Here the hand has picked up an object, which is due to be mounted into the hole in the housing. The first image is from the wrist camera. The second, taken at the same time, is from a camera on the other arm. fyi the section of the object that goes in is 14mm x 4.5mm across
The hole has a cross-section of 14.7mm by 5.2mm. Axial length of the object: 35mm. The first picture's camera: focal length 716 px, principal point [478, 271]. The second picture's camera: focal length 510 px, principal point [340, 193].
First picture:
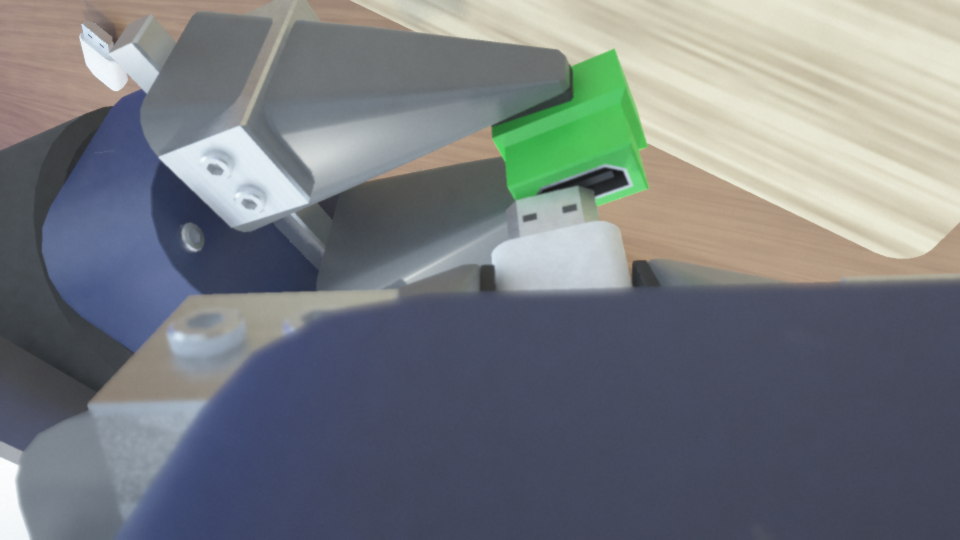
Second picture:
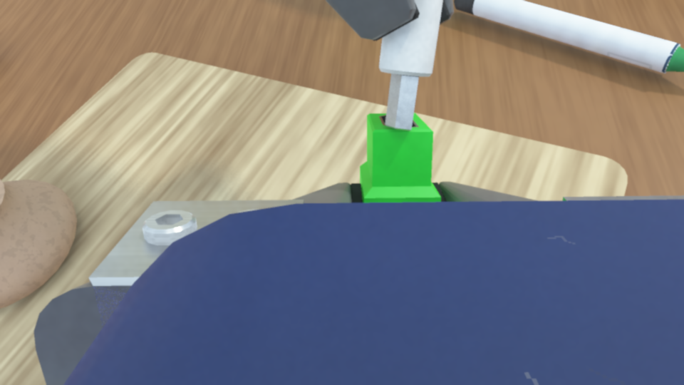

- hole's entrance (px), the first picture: [578, 189]
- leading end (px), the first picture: [549, 201]
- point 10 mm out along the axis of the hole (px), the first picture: [587, 235]
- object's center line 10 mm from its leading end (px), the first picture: [556, 251]
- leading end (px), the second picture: [399, 122]
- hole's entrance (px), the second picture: [397, 120]
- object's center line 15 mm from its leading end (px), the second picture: [411, 34]
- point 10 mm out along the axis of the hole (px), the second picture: [398, 65]
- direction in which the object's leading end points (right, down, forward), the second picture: [-0.09, 0.95, 0.31]
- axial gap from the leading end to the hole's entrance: 0.4 mm
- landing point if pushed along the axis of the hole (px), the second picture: [399, 124]
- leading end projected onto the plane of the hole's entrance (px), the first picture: [549, 199]

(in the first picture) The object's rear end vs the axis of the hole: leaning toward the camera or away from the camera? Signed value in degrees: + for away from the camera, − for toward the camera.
6

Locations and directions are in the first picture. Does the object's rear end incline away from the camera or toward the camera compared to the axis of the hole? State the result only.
away

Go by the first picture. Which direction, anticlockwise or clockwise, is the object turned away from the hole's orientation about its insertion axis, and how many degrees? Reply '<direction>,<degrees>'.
clockwise,9

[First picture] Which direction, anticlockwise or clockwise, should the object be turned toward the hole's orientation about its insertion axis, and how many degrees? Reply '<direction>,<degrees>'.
anticlockwise,9

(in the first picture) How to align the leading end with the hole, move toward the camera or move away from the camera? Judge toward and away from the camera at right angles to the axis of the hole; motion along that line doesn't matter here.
toward

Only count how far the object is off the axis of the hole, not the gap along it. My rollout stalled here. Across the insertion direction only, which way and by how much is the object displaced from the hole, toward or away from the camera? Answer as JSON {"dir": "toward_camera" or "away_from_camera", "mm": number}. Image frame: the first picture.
{"dir": "away_from_camera", "mm": 1.1}

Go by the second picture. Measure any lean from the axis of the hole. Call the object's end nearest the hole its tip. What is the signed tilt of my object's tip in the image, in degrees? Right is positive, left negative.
-6°

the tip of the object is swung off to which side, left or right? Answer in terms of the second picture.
left

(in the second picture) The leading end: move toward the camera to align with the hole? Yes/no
no

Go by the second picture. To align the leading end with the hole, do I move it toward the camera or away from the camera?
away

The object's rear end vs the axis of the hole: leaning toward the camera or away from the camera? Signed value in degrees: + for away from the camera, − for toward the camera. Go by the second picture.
0
